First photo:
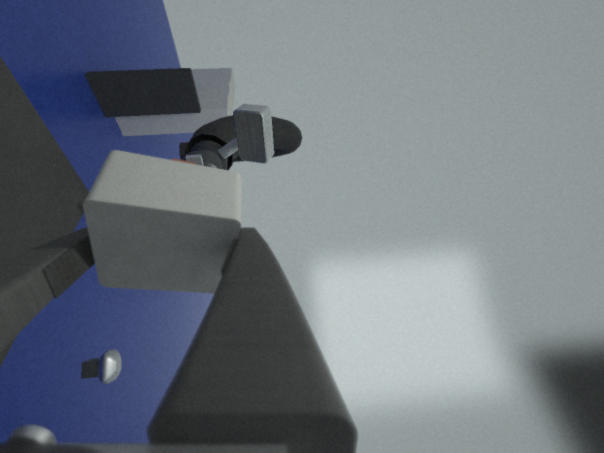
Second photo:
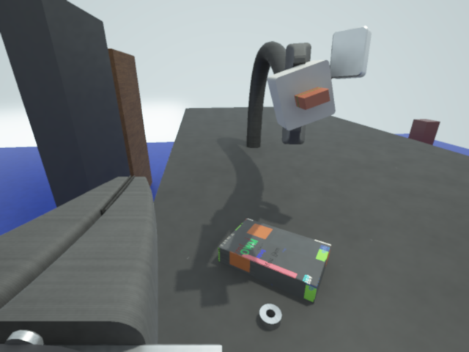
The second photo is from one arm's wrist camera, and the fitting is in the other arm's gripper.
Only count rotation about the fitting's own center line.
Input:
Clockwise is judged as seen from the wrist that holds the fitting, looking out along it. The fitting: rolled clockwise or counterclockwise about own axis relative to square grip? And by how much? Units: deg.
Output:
18.6° clockwise
